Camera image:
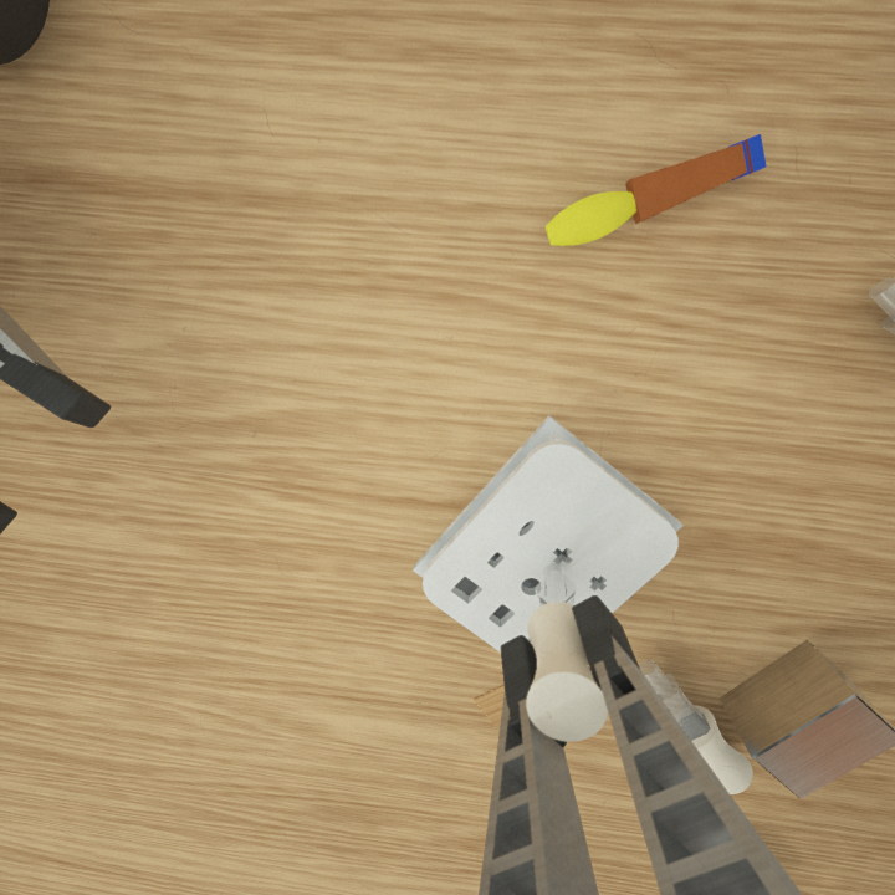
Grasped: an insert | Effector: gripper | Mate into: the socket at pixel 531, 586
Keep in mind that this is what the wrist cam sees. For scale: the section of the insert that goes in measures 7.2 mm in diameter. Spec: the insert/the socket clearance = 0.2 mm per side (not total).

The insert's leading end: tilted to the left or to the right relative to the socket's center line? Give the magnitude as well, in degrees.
Right, 3 deg
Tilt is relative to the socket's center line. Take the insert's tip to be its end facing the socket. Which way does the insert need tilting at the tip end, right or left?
Left
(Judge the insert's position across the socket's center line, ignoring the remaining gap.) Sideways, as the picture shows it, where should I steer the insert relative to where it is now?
Further left
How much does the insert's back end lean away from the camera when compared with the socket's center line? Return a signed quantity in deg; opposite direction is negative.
-6
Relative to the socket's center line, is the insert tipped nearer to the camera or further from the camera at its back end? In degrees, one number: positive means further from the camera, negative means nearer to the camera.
-6
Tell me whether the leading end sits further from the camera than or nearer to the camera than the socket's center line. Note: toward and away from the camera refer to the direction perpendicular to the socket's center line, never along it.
Nearer
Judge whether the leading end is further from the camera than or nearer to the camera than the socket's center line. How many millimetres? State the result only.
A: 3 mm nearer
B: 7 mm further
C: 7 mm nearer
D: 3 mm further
C
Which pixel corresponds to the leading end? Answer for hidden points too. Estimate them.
[554, 572]
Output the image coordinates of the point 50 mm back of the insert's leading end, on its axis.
[562, 663]
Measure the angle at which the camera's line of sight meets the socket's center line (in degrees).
35 deg
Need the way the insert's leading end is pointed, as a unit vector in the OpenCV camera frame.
[0.16, -0.20, 0.97]
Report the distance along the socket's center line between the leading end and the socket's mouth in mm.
3 mm
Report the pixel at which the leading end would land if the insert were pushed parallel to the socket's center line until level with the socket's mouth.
[553, 567]
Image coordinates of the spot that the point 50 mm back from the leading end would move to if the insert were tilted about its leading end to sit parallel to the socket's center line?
[576, 679]
